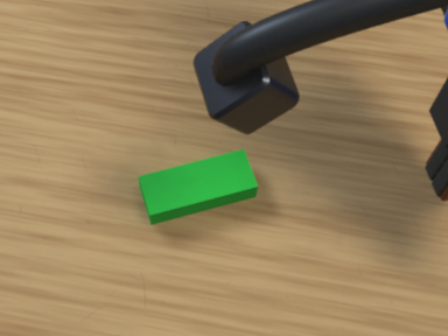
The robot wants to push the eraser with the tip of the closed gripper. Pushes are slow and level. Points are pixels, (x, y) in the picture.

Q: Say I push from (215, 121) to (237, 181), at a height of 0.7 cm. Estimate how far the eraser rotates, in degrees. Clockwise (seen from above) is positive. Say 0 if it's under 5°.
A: 44
